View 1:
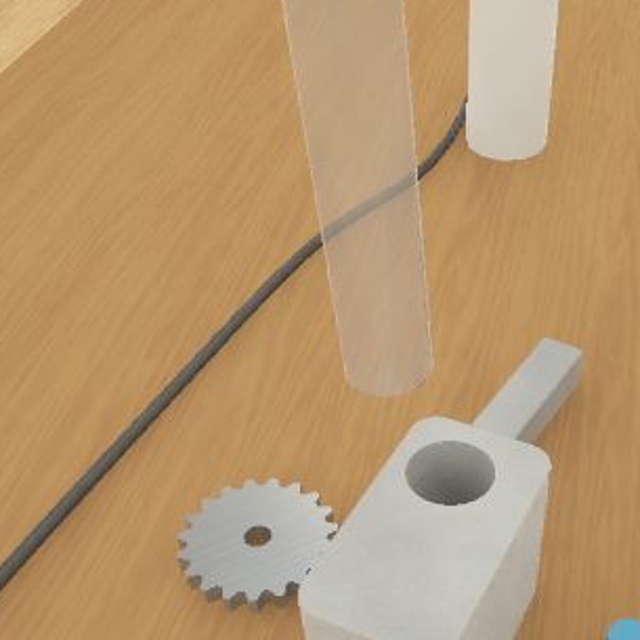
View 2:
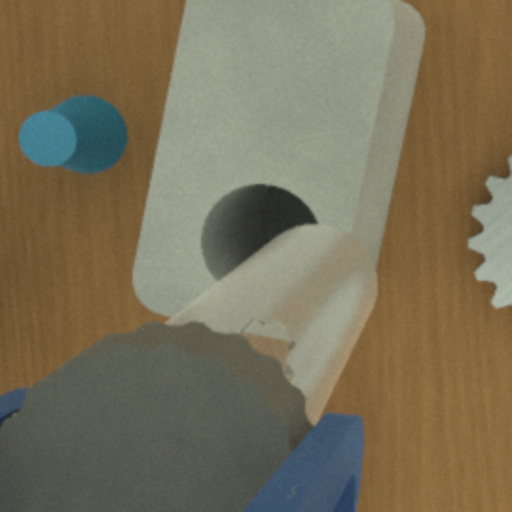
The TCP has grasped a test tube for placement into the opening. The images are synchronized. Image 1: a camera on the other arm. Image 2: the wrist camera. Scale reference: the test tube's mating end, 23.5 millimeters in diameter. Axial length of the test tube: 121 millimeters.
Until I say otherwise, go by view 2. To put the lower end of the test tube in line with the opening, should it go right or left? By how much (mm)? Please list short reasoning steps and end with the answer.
Tip at [316, 283], opening at [261, 242]
Gap along the axis ≈ 30.6 mm
Pushed straight in, it lands at [344, 260]
Its miss has a component of 82.3 px right
Scale that way ≈ 4.67 px/mm
Offset = 82.3 / 4.67 = 17.6 mm
Final answer: 17.6 mm left
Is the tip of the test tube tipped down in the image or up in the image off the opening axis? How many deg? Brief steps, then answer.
Tip at [316, 283]
50 mm back along its center line: [272, 337]
If it were straight, that would be at [251, 336]
The difference has a component of 1.5 px down in the image
At about 6.39 px/mm, that's 1.5 / 6.39 = 0.2 mm
Its tail end leans asin(0.2 / 50) = 0° that way
Final answer: 0°
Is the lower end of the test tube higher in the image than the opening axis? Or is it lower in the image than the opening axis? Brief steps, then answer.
Tip at [316, 283], opening at [261, 242]
Gap along the axis ≈ 30.6 mm
Pushed straight in, it lands at [344, 260]
Its miss has a component of 18.5 px down in the image
Scale that way ≈ 4.53 px/mm
Offset = 18.5 / 4.53 = 4.1 mm
Final answer: lower
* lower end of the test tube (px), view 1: [389, 371]
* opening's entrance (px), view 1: [450, 472]
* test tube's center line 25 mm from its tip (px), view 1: [379, 290]
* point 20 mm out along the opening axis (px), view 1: [451, 420]
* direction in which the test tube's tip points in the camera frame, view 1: [0.06, 0.67, 0.74]
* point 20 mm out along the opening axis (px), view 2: [237, 255]
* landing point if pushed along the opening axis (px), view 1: [393, 453]
